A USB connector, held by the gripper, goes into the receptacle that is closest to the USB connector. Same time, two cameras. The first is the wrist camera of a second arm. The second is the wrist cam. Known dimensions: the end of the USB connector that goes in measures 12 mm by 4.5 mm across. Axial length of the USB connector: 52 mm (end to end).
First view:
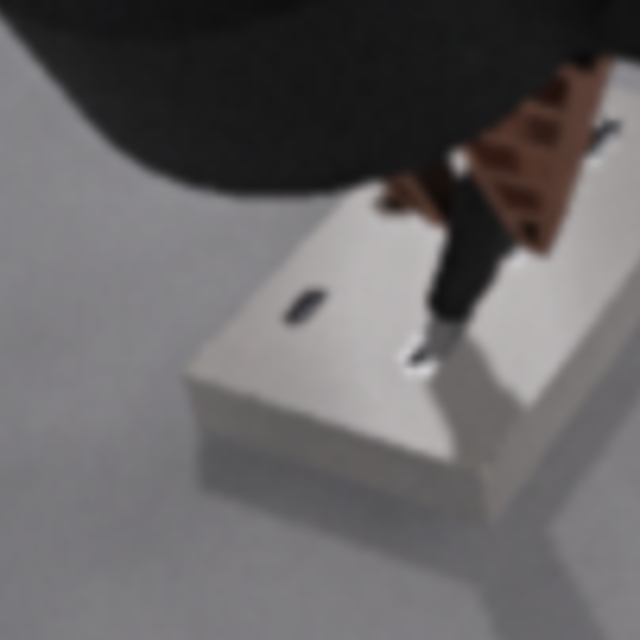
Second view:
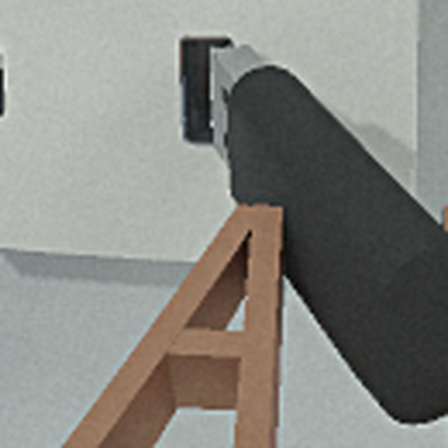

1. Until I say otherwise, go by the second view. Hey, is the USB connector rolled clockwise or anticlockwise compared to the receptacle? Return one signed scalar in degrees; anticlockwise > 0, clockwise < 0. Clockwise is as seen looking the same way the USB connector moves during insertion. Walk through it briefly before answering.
Across its tip, its midline runs from x=211, y=99 to x=251, y=94
Matched to the receptacle, that would run from x=211, y=99 to x=251, y=94
So it's rolled about 0°
Answer: 0
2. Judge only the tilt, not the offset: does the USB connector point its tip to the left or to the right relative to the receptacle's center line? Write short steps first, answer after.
Tip at x=231, y=96
50 mm back along its center line: x=421, y=330
If it were straight, that would be at x=169, y=366
The difference has a component of 237.8 px to the right
At about 13.96 px/mm, that's 237.8 / 13.96 = 17.0 mm
Its tail end leans asin(17.0 / 50) = 20° that way, so its tip points to the left
Answer: left
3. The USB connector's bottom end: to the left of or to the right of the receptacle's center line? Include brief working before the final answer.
Tip at x=231, y=96, receptacle at x=207, y=91
Gap along the axis ≈ 2.4 mm
Pushed straight in, it lands at x=233, y=88
Its miss has a component of 24.1 px to the right
Scale that way ≈ 9.14 px/mm
Offset = 24.1 / 9.14 = 2.6 mm
Answer: right
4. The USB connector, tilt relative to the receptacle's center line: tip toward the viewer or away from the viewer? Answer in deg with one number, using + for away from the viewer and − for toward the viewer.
7
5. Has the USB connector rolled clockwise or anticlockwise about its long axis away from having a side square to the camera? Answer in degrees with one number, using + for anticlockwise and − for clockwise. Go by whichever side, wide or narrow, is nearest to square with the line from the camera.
-32
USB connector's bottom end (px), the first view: x=445, y=337
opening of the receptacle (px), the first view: x=431, y=345
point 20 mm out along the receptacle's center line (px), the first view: x=415, y=254
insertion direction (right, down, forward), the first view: [0.04, 0.68, 0.73]
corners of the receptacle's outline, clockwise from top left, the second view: x=182, y=38, x=230, y=40, x=233, y=143, x=186, y=141
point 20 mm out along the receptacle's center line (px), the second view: x=184, y=173
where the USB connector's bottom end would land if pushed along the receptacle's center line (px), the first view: x=447, y=348
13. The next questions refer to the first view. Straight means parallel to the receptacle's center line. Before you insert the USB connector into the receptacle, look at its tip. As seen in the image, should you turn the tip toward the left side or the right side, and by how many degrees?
The right side, 18 degrees
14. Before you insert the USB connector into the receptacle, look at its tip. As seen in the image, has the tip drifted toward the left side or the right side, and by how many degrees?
The left side, 18 degrees
